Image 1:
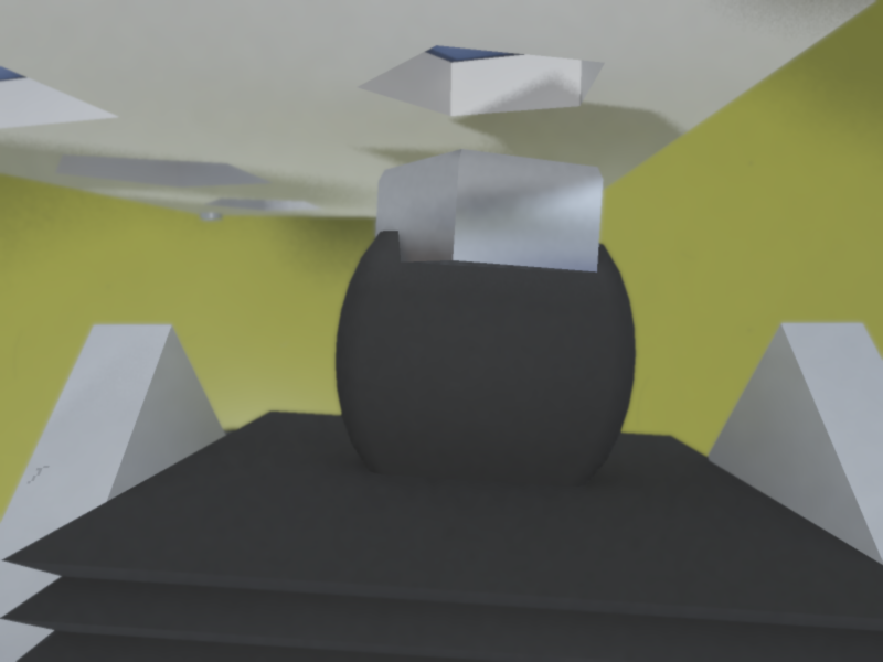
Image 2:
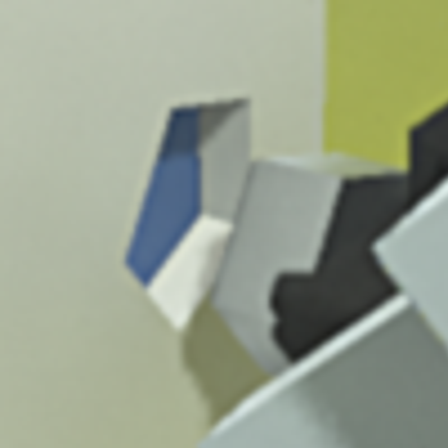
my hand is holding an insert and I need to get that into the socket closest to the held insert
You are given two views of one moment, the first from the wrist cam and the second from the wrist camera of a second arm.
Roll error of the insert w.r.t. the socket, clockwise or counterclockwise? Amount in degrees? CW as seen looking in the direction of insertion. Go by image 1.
Clockwise, 2 degrees
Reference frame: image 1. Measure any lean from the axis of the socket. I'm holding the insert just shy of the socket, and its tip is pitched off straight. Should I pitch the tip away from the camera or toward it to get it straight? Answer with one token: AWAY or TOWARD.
TOWARD
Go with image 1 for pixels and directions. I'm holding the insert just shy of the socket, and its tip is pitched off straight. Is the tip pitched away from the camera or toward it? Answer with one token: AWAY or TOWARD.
AWAY
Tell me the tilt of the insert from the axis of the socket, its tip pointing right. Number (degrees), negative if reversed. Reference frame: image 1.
2
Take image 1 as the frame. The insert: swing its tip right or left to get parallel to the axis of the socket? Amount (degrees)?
Left, 2 degrees
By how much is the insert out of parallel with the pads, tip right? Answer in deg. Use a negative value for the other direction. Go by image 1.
4
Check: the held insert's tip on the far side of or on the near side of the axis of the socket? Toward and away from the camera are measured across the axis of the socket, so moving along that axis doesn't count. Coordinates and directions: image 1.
Far side
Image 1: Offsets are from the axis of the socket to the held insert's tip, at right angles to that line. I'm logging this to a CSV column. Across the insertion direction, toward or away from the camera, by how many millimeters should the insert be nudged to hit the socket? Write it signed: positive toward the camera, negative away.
3.2
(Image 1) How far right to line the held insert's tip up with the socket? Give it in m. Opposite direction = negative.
-0.0011
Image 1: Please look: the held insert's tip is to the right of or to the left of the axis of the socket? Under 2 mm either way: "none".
none
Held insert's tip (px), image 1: [494, 175]
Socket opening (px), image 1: [484, 87]
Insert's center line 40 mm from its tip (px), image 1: [470, 570]
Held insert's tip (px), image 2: [275, 252]
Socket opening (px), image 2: [197, 206]
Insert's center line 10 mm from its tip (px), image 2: [368, 276]
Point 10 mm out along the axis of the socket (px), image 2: [290, 233]
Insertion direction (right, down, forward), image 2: [-0.89, -0.28, 0.35]
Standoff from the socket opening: 0.0077 m
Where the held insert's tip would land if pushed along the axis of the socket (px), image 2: [204, 232]
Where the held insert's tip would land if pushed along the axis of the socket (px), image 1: [496, 96]
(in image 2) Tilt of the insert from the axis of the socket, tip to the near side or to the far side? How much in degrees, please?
Far side, 4 degrees
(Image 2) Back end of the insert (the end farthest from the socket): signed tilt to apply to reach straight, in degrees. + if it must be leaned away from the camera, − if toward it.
4°
